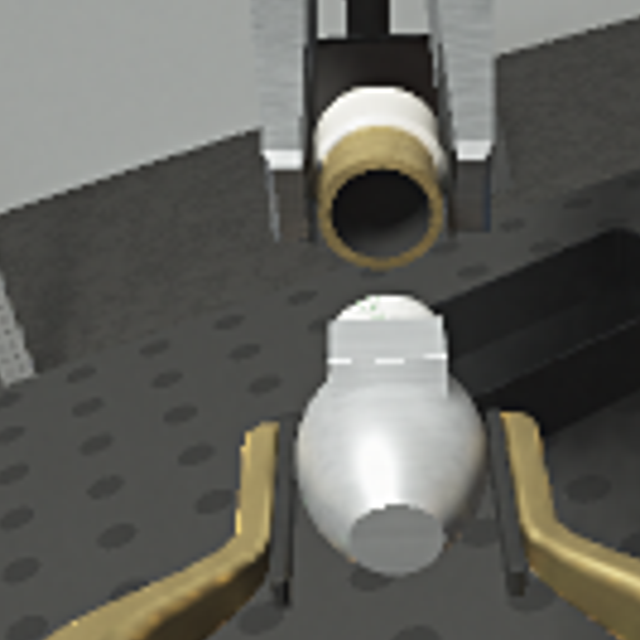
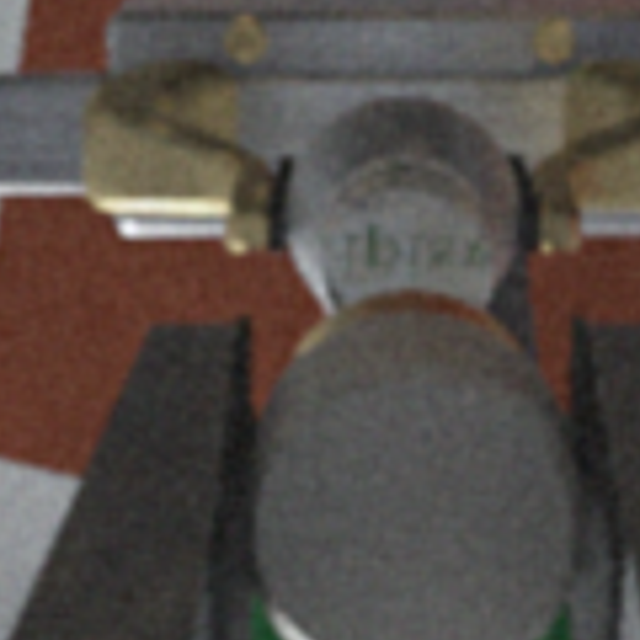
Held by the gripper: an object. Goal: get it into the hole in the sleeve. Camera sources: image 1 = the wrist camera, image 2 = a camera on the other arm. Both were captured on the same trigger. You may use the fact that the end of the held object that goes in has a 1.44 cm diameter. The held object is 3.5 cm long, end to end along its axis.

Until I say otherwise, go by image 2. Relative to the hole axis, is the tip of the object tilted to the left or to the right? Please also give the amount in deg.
0 degrees

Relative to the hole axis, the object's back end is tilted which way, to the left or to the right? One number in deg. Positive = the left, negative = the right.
0

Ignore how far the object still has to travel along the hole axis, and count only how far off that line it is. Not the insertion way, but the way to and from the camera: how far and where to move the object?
3.0 mm farther from the camera

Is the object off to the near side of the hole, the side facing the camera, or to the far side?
near
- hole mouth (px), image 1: [381, 214]
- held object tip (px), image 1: [386, 342]
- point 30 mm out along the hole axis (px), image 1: [386, 330]
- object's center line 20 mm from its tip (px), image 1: [391, 443]
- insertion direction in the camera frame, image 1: [-0.03, -0.54, 0.84]
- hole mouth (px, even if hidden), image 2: [409, 412]
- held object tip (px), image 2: [405, 273]
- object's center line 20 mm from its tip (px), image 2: [403, 219]
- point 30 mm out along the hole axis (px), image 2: [405, 303]
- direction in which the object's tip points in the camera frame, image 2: [0.00, 0.30, -0.95]
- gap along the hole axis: 28.2 mm
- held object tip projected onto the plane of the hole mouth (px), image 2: [409, 371]
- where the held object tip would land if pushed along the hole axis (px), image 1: [381, 233]
